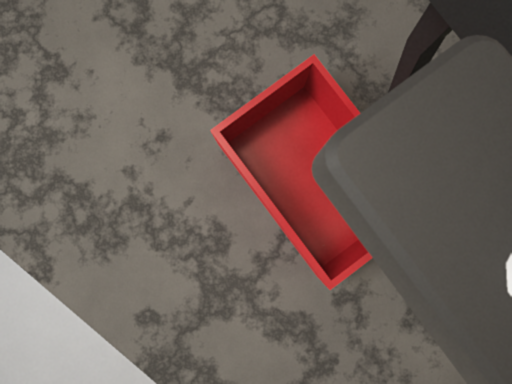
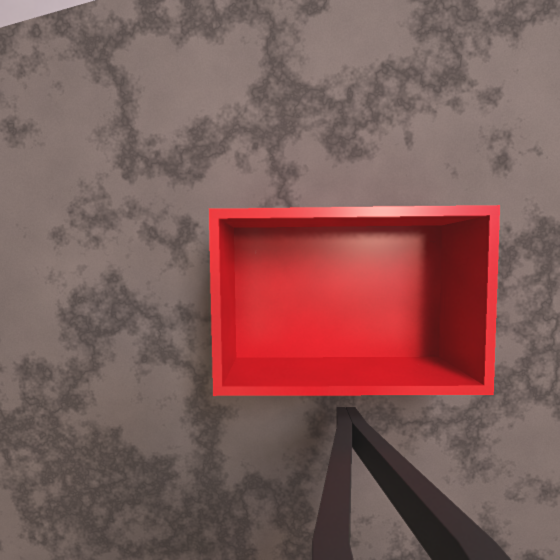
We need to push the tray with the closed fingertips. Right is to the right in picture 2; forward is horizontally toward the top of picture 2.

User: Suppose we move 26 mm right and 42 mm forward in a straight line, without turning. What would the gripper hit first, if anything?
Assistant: The tray
